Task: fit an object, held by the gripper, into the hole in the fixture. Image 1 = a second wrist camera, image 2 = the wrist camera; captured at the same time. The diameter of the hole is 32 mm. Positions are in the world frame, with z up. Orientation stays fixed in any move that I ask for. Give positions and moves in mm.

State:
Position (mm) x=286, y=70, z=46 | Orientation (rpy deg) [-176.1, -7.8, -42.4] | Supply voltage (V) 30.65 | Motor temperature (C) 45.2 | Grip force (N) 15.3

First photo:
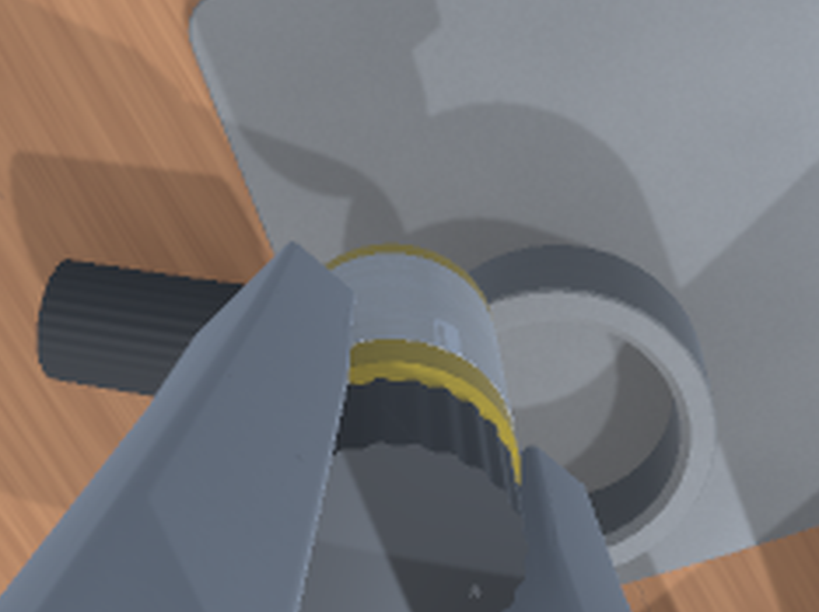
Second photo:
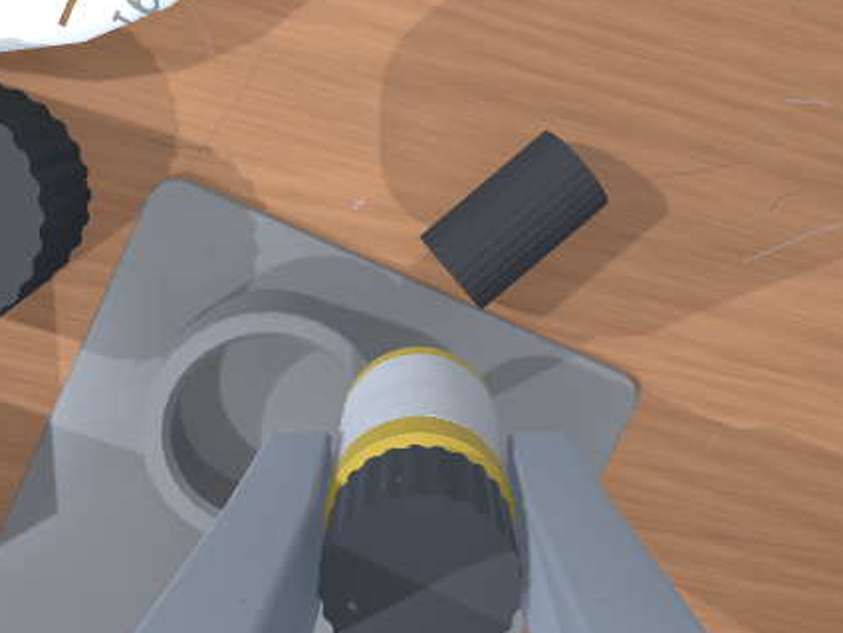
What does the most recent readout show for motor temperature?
45.2 C
